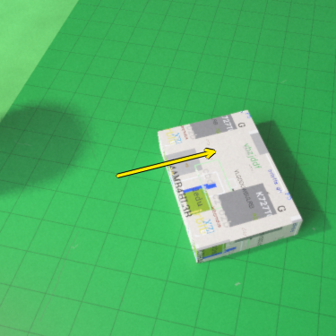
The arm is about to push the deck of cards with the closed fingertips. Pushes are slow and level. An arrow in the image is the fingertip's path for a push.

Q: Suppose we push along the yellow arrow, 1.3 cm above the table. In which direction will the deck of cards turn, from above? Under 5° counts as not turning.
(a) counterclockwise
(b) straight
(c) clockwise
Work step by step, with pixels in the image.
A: The push goes from (117, 175) to (213, 151).
In the image, it goes mostly right.
The center of mass is at (224, 180).
The push's line passes above the center of mass.
Pushing right, above the center of mass, turns it clockwise.
Answer: c
